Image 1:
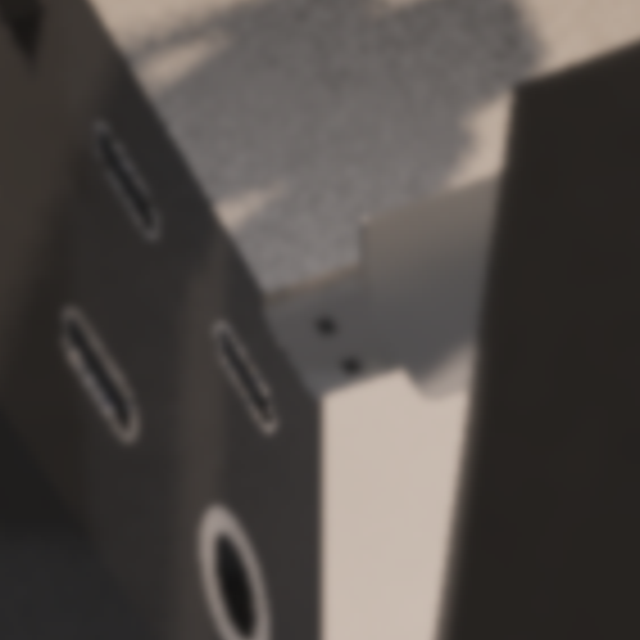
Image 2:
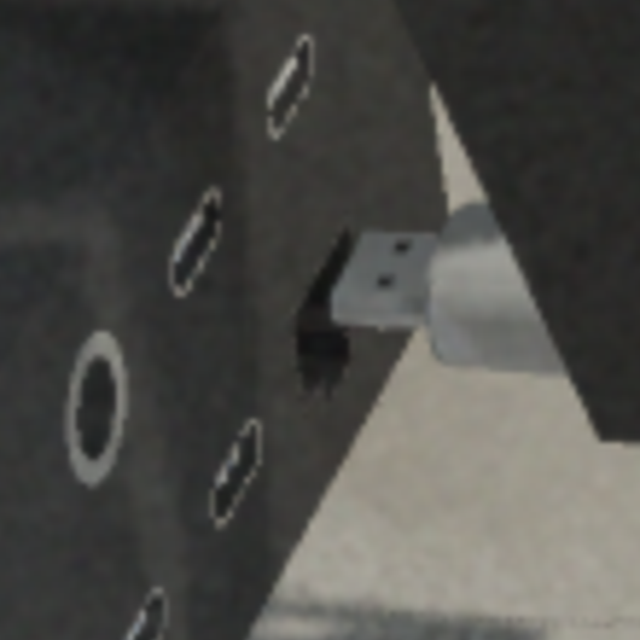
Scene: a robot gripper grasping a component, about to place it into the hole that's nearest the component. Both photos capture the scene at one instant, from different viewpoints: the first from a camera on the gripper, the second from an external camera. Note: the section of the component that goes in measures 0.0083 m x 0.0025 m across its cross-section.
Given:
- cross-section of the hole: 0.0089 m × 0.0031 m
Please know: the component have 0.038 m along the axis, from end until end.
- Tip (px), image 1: (288, 347)
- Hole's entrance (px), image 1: (99, 374)
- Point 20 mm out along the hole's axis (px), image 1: (399, 268)
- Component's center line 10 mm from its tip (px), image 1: (440, 295)
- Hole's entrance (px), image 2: (196, 242)
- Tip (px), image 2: (348, 276)
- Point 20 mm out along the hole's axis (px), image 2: (487, 263)
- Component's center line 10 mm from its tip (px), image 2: (496, 286)
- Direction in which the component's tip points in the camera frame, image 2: [-0.92, -0.06, 0.38]
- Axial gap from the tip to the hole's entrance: 11.4 mm
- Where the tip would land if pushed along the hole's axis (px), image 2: (182, 264)
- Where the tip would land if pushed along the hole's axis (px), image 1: (119, 406)
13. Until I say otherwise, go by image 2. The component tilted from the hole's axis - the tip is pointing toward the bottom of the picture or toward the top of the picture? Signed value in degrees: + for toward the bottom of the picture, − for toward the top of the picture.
0.5
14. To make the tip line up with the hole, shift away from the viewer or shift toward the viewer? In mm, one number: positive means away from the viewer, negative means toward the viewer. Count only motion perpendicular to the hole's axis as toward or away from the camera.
2.3
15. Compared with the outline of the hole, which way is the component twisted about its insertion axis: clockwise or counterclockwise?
It's twisted counterclockwise.
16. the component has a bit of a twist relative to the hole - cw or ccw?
ccw
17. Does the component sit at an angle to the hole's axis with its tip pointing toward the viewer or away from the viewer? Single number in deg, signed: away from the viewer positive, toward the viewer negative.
0.3
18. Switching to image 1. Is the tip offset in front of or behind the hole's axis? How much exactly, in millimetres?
1.7 mm behind
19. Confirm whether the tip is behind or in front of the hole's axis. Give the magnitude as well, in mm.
1.7 mm behind
